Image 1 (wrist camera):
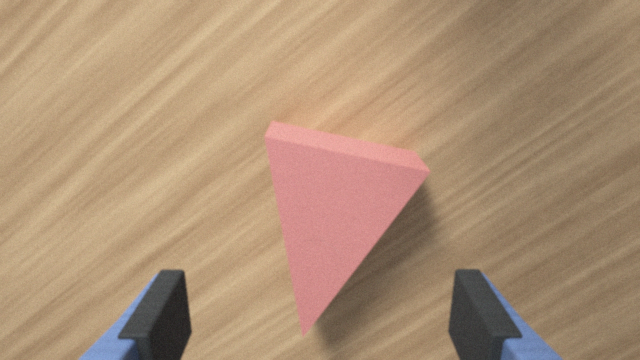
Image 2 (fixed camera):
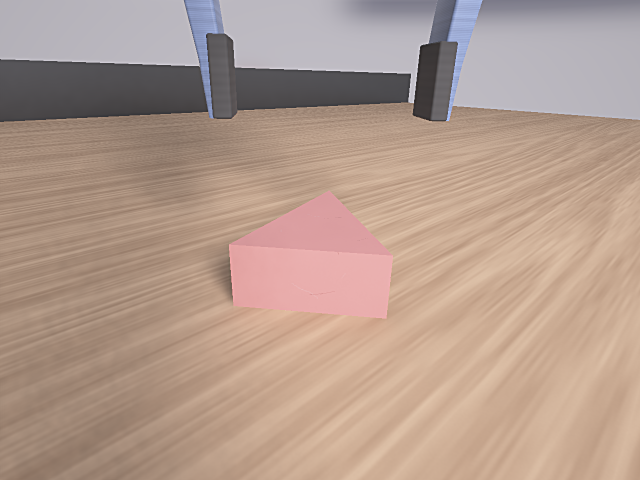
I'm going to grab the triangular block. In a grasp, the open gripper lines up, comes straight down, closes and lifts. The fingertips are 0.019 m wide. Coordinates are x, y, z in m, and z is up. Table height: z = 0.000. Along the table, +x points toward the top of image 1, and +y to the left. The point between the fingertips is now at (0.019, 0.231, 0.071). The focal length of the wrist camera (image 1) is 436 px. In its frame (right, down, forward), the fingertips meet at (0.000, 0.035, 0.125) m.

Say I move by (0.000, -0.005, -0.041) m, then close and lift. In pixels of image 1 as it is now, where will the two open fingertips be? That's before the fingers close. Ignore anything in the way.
(232, 236) and (432, 236)

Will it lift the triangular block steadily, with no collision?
No

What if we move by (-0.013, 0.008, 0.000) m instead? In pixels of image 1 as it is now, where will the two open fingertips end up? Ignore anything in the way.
(165, 339) and (419, 338)

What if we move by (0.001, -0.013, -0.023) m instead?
(247, 257) and (471, 256)

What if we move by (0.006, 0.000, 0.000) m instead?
(186, 283) and (453, 282)
